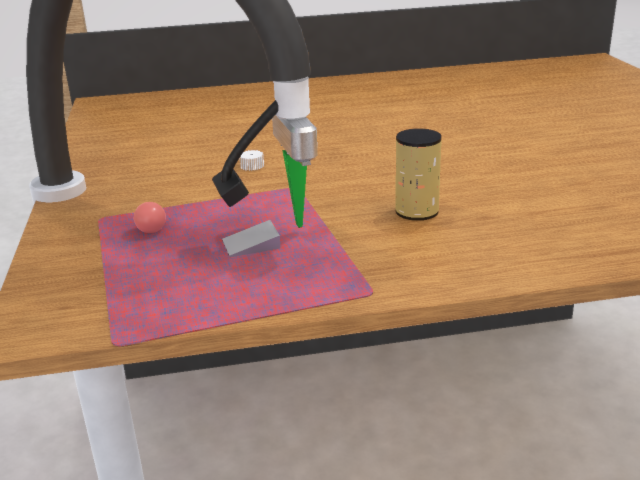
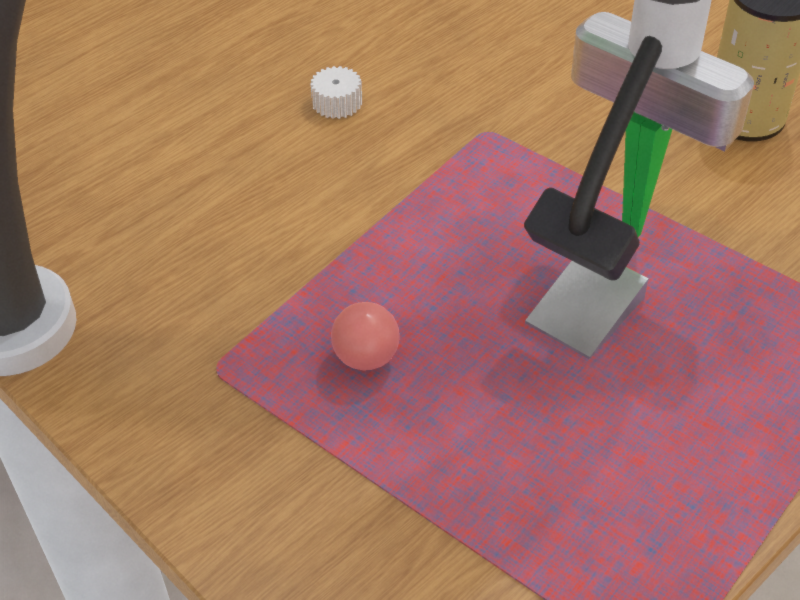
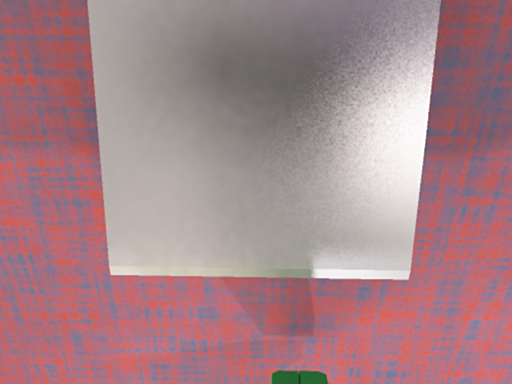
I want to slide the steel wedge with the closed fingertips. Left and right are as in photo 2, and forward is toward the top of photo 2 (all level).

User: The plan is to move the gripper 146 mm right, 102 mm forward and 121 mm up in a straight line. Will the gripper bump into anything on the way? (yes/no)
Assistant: no
